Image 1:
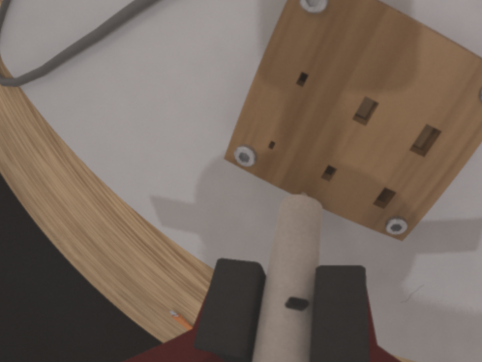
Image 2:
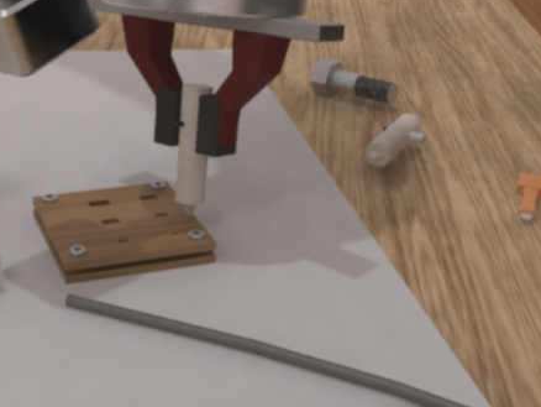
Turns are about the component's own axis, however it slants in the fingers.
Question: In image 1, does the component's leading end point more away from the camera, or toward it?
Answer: Away
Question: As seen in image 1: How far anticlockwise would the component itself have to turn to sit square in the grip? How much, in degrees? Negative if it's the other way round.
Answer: +24
